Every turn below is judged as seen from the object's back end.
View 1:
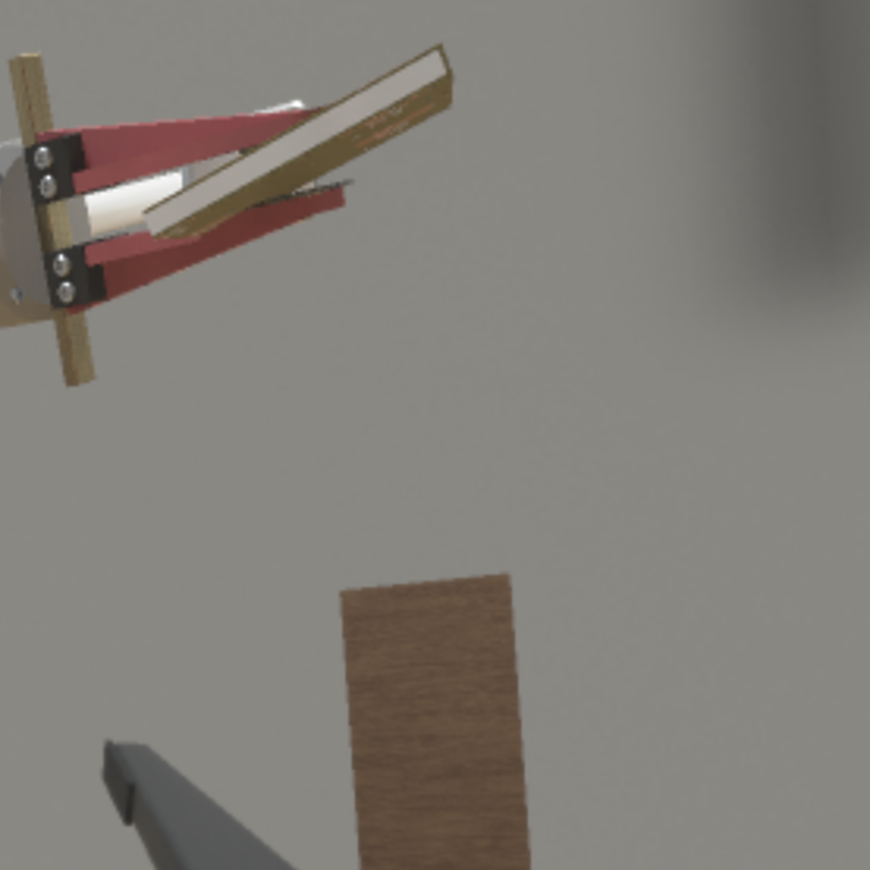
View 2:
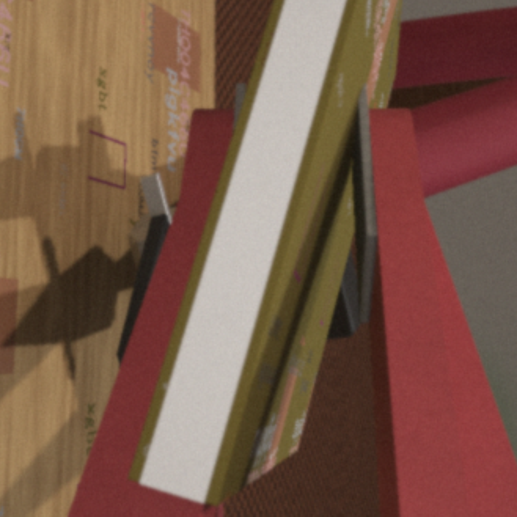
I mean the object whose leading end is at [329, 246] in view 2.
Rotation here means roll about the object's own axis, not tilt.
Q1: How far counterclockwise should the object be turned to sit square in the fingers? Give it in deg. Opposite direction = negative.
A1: 15

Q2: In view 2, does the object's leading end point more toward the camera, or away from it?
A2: away
